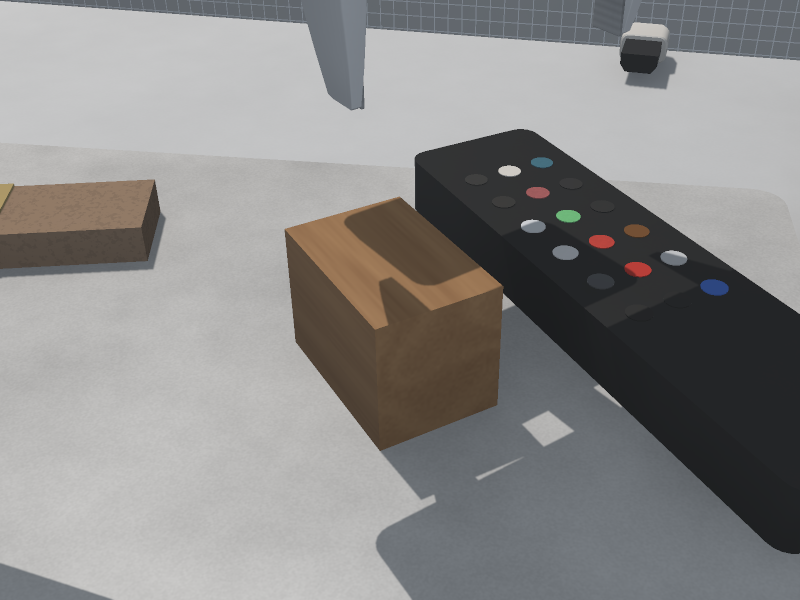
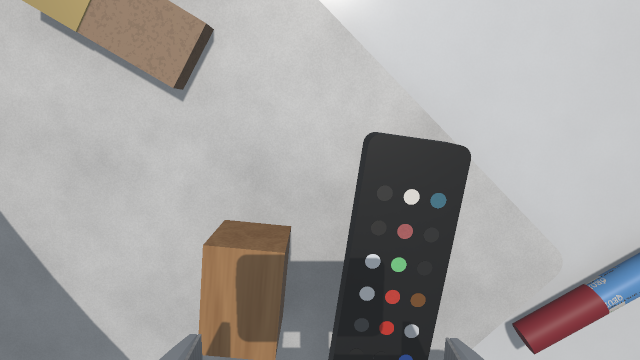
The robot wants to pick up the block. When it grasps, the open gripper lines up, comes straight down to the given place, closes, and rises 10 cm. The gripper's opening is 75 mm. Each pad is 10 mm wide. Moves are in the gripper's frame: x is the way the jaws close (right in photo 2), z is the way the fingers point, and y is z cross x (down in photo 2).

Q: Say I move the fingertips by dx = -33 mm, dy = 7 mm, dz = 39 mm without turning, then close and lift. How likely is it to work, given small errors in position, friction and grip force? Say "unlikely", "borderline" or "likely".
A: borderline
